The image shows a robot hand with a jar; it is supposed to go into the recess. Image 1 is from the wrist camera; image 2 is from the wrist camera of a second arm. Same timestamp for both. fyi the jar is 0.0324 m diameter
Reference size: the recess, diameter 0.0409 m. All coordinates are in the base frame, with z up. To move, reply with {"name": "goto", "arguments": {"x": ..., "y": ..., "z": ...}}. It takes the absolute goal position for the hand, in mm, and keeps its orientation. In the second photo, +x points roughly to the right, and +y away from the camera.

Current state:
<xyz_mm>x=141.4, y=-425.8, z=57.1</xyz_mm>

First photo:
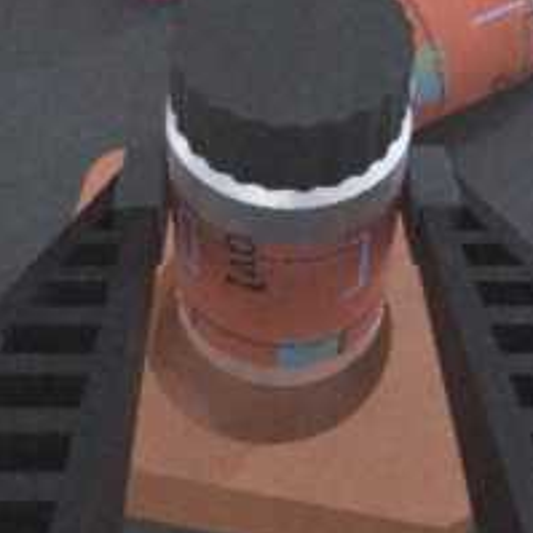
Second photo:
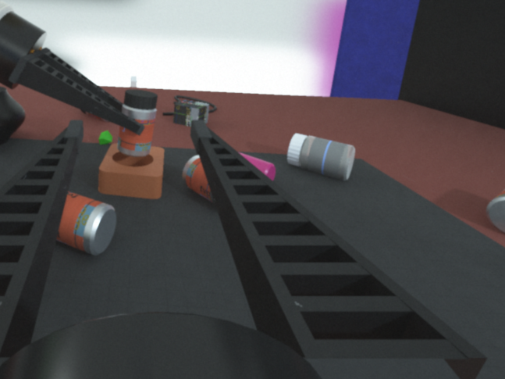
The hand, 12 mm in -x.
{"name": "goto", "arguments": {"x": 129.4, "y": -425.8, "z": 57.1}}
